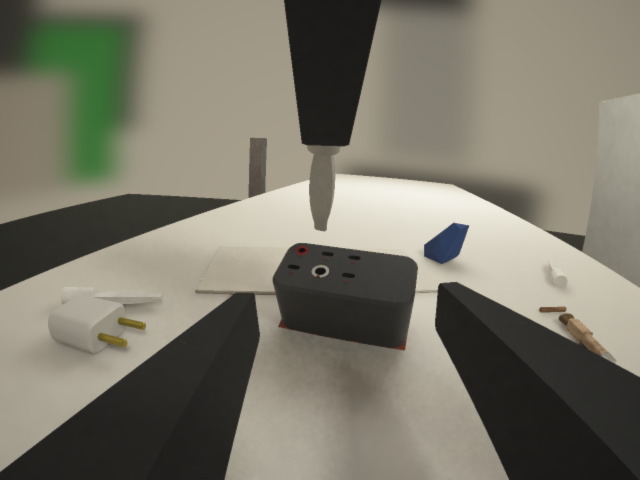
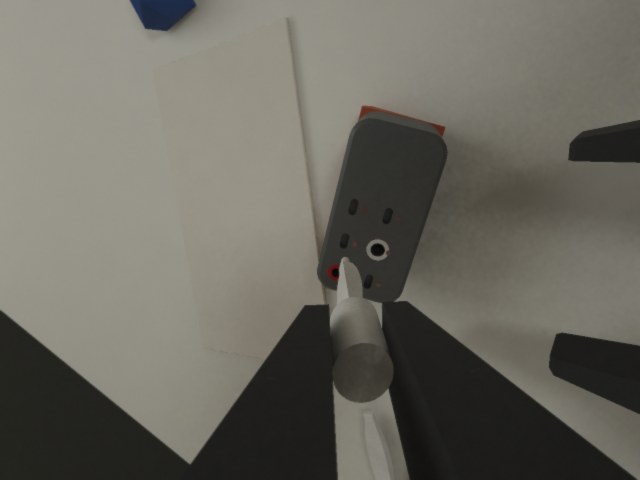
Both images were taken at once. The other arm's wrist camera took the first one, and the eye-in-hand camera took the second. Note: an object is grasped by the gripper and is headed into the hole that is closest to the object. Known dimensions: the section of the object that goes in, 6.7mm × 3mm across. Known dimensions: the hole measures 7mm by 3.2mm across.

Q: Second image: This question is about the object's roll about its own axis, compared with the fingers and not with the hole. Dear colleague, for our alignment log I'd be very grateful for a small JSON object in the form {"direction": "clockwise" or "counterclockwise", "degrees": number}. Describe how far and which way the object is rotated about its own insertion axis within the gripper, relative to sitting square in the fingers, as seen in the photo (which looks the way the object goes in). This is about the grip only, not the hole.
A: {"direction": "clockwise", "degrees": 15}
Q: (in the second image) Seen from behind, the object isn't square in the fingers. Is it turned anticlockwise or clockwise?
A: clockwise
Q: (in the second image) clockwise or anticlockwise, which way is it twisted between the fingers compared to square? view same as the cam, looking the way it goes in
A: clockwise
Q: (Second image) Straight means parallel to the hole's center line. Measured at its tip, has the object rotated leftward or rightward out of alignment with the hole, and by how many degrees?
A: Leftward, 8°
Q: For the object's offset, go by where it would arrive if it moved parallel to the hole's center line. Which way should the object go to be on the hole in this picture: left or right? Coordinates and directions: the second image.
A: left
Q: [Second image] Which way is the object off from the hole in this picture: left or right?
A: right
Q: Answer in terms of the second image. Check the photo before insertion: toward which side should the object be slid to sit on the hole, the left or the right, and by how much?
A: The left, 2.7 mm
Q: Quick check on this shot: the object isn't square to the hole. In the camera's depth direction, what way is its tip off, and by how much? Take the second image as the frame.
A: Away from the camera, 9°
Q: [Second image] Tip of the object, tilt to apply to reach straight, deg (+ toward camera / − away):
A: 9°
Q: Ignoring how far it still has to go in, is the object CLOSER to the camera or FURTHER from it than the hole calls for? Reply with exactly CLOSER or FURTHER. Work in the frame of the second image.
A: FURTHER
